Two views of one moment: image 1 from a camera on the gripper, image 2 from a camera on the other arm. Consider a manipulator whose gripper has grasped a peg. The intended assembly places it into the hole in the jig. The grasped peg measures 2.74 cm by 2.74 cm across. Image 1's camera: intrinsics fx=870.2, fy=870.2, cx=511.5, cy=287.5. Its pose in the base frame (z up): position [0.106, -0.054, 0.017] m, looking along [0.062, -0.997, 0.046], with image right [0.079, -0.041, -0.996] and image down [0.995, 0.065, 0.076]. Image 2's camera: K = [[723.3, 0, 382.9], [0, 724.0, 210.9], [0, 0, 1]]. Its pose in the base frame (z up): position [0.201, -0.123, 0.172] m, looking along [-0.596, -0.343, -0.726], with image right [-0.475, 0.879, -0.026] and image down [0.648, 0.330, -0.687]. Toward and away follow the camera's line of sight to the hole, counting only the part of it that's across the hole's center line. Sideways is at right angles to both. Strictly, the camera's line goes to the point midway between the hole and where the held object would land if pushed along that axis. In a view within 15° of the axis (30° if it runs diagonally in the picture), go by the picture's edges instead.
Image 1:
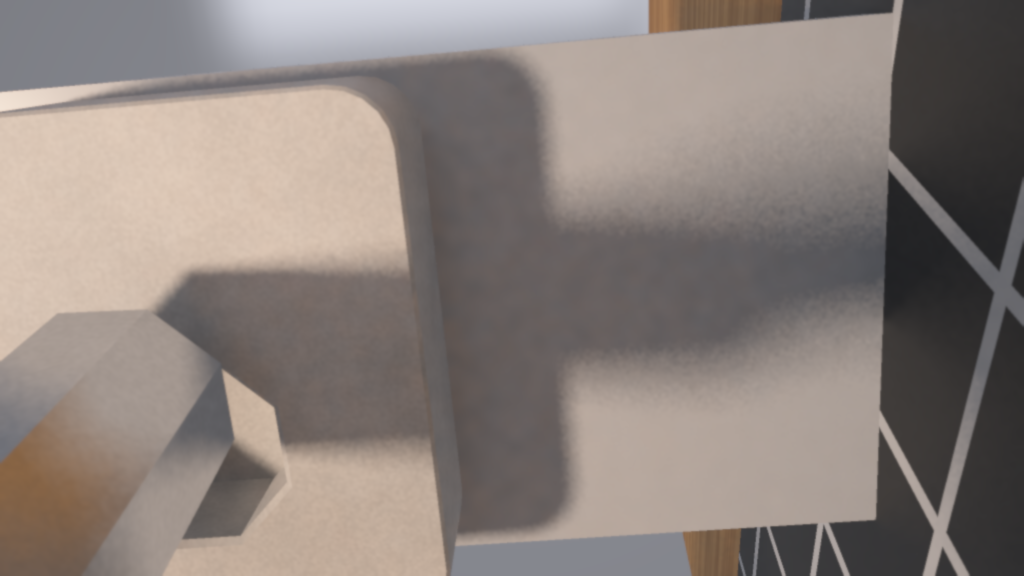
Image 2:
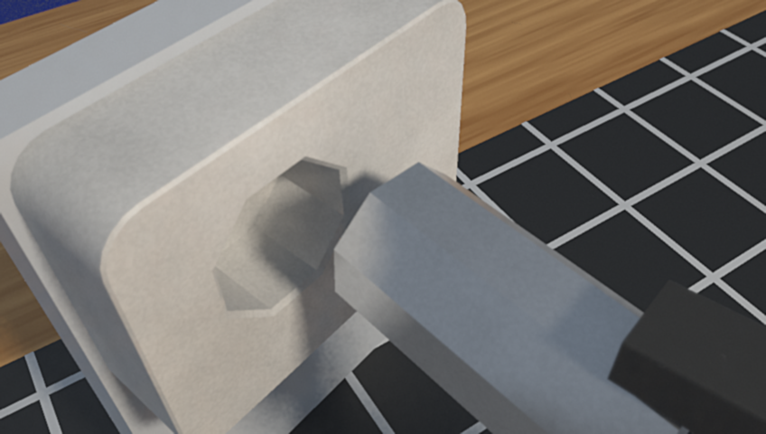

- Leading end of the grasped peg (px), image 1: (124, 406)
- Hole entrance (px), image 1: (180, 455)
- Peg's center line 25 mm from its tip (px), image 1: (30, 523)
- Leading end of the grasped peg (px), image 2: (391, 231)
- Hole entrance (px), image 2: (288, 241)
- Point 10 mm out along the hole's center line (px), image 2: (328, 269)
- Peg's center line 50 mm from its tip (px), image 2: (626, 418)
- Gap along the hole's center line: 12.7 mm
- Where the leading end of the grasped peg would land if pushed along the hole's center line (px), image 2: (340, 199)
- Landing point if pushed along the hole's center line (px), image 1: (163, 370)

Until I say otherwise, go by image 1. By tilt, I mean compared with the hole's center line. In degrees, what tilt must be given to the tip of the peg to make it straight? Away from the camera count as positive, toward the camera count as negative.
+2°

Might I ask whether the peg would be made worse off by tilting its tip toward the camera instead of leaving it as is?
Yes

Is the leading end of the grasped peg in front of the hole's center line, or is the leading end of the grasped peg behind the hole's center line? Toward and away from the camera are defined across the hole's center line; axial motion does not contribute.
In front

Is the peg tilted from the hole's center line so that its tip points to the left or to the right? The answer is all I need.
Left

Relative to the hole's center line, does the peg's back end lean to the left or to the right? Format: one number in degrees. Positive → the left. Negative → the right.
-5

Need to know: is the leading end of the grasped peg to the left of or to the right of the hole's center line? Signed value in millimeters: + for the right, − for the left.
-10.3

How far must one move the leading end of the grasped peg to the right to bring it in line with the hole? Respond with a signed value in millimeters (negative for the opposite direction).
10.3

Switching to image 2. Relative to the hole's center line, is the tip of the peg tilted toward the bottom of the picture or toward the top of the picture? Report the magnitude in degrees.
Up, 6 degrees

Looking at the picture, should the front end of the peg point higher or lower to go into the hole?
lower
